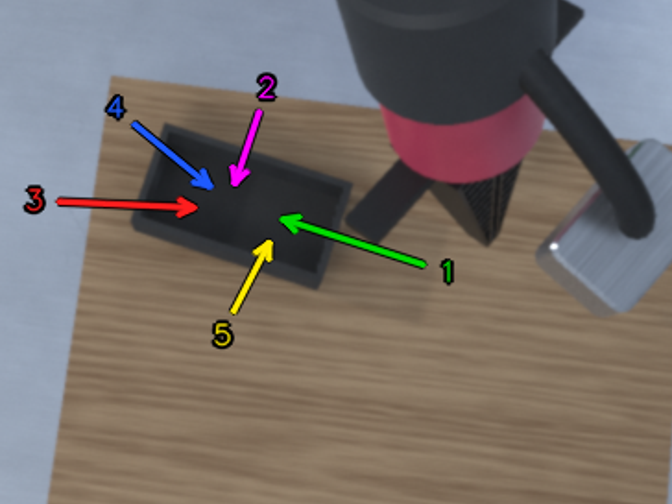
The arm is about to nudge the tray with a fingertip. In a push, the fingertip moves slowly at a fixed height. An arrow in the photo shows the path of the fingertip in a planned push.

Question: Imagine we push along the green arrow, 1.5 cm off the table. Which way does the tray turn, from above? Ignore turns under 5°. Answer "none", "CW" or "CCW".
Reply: none
